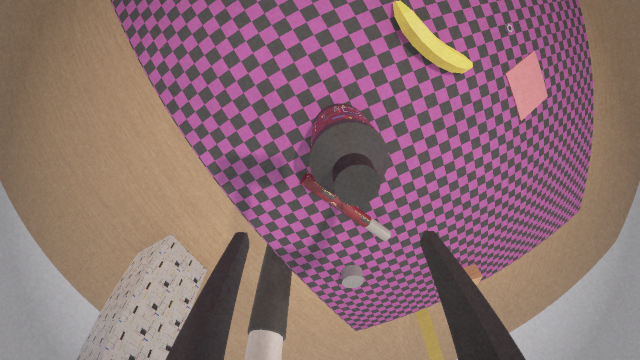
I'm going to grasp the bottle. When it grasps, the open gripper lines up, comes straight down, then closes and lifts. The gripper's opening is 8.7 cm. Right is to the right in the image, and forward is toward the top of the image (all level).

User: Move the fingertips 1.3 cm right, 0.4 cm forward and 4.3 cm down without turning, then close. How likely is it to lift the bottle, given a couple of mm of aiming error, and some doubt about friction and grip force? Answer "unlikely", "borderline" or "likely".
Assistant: likely

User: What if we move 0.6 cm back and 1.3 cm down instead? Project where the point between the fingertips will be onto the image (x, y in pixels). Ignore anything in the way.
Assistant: [335, 231]

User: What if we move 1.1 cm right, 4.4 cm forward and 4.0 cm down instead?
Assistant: [355, 125]

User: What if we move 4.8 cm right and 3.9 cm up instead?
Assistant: [460, 295]

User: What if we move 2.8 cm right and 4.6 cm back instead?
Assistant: [379, 291]
